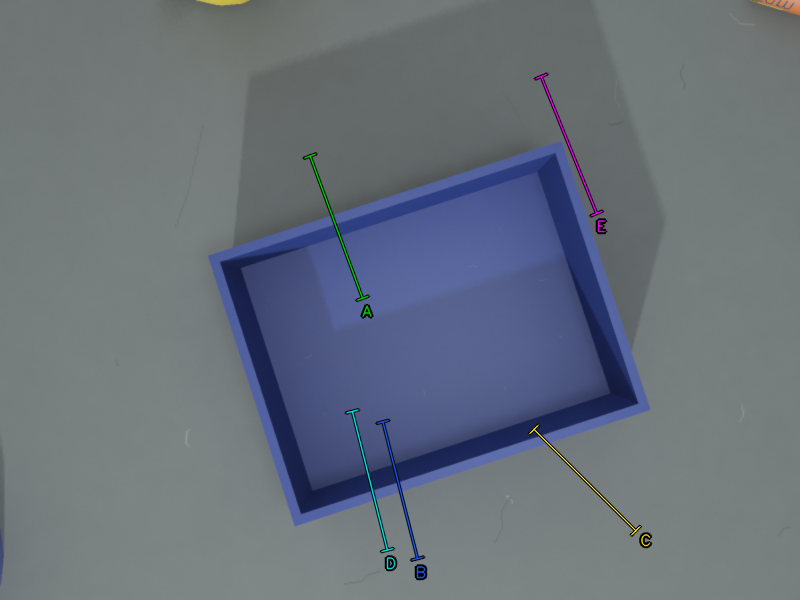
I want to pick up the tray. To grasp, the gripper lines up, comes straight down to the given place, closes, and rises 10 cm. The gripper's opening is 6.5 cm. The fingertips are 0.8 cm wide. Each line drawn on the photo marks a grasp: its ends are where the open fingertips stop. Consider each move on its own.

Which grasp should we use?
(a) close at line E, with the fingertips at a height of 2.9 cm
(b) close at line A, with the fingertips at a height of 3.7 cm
(b)

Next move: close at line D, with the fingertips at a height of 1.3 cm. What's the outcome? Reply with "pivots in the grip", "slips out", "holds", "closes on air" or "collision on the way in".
holds

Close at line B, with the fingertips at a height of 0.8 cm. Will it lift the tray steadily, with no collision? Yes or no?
Yes
